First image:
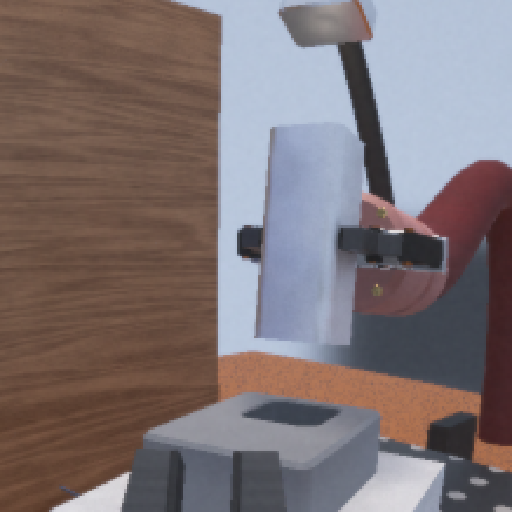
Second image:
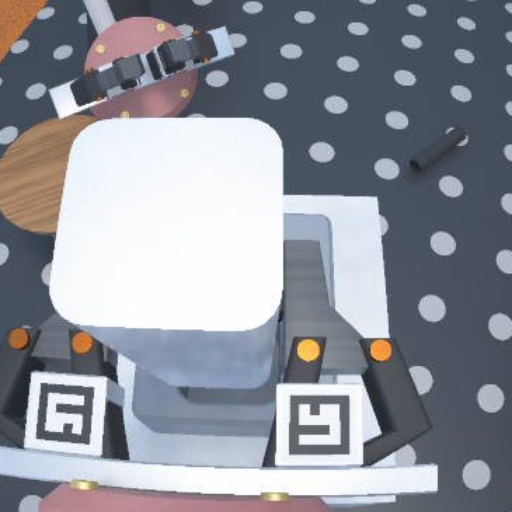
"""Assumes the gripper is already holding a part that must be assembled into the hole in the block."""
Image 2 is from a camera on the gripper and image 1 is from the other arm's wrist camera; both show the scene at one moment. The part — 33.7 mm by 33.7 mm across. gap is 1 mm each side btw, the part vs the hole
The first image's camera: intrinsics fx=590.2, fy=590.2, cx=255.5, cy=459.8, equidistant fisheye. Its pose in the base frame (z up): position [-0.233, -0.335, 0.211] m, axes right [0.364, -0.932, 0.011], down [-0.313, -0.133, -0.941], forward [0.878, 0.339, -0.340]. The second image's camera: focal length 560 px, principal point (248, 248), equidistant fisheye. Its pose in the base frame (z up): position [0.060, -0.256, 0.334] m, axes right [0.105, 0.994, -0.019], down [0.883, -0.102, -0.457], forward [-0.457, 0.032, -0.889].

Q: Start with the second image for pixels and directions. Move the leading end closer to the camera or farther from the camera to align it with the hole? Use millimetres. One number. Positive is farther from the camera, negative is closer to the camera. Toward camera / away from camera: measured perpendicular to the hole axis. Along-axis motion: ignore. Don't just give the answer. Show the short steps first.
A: The second image: leading end at (215, 331), hole at (230, 353)
The first image: leading end at (302, 341), hole at (292, 411)
Let g be the gap along the axis, d the offset away from the second image's camera, and s the offset to the right in the second image
s ≈ -3.5 mm
In the second image it looks 7.2 mm out along the axis: 0.29 g + 0.96 d + 0.03 s = 7.2
In the first image it looks 29.9 mm out along the axis: 0.97 g - 0.25 d + 0.05 s = 29.9
Solving: g = 30.6 mm, d = -1.6 mm
=> 1.6
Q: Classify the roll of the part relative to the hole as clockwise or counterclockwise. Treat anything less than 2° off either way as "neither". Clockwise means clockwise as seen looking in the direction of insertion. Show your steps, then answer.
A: Across its leading end, its midline runs from (159, 330) to (271, 333)
Matched to the hole, that would run from (159, 330) to (271, 333)
So it's rolled about 0°
=> neither
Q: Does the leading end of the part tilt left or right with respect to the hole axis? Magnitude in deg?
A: 2° right
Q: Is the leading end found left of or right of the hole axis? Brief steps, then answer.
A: Leading end at (215, 331), hole at (230, 353)
Gap along the axis ≈ 30.8 mm
Pushed straight in, it lands at (221, 359)
Its miss has a component of 9.9 px left
Scale that way ≈ 2.84 px/mm
Offset = 9.9 / 2.84 = 3.5 mm
=> Left
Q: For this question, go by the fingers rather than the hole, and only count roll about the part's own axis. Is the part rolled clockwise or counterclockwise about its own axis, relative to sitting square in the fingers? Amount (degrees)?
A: 0°
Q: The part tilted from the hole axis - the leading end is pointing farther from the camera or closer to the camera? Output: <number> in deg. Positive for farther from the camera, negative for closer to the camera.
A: 8
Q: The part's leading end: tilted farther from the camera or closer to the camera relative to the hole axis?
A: Farther
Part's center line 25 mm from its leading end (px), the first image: (307, 282)
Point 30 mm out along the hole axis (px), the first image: (294, 343)
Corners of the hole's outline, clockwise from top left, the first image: (235, 415), (274, 398), (345, 408), (313, 427)
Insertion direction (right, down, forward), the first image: [-0.01, 0.94, 0.34]
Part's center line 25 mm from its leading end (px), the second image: (207, 313)
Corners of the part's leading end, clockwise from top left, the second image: (163, 276), (272, 279), (270, 389), (156, 385)
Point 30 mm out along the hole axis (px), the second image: (225, 325)
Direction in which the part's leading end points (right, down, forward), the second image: [0.02, 0.33, 0.94]
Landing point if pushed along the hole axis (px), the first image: (300, 411)
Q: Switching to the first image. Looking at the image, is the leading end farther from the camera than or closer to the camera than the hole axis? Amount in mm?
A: 0.9 mm farther
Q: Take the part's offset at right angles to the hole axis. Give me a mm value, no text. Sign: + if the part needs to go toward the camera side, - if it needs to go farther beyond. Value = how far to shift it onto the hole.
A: 0.9
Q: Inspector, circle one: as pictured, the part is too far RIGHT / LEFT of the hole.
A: Right
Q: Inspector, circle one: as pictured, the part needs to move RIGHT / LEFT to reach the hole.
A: Left
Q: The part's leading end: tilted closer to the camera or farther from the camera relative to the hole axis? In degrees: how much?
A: 7° closer
